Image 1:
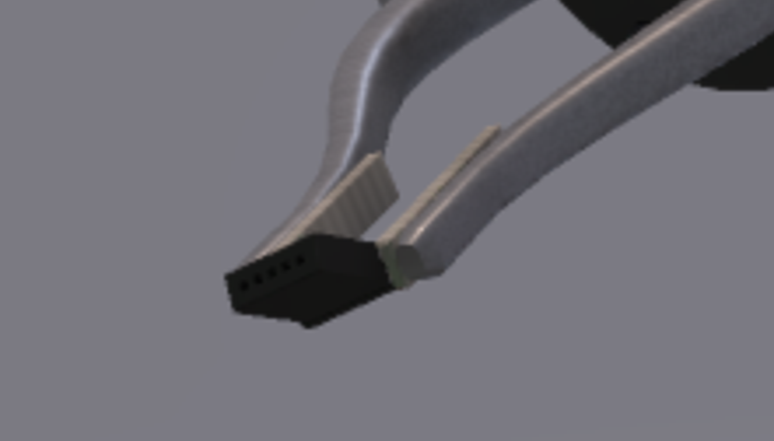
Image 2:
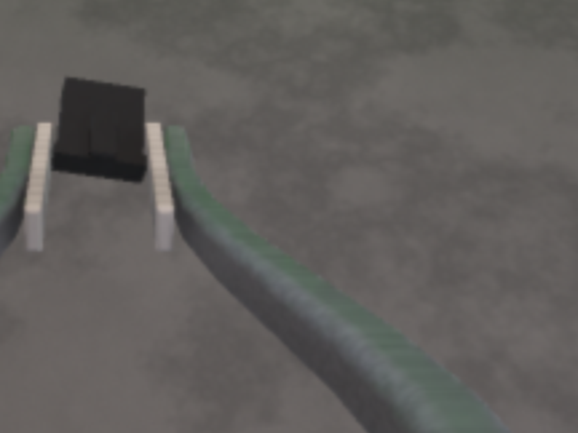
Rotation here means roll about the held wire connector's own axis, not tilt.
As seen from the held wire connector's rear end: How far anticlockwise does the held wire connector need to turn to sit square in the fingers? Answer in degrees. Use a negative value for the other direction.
10
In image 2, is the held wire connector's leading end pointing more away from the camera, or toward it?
Away
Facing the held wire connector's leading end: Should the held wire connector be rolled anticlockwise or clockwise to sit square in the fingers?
Clockwise
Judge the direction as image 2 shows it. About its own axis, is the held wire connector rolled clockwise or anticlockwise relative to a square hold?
Clockwise
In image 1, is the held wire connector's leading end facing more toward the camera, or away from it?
Toward
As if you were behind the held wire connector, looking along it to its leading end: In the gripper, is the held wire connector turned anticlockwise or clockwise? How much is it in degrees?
10° clockwise
